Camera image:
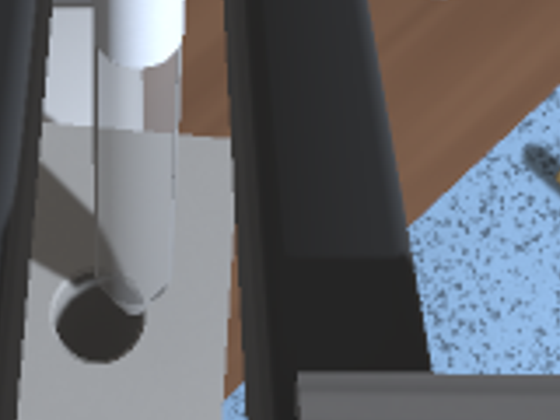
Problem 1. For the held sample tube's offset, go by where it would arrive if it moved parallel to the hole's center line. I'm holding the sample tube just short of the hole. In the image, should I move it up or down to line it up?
down
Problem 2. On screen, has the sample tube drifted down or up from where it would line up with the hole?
Up
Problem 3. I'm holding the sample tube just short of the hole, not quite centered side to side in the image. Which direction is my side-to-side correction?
Leftward.
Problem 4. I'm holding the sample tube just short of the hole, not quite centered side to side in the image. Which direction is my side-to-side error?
Rightward.
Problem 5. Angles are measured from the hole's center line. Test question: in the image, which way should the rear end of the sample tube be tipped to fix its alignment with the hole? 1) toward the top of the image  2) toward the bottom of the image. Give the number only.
2
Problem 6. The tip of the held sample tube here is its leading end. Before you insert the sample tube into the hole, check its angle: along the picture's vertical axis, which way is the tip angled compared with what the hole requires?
Down
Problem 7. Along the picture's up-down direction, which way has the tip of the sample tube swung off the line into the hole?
Downward
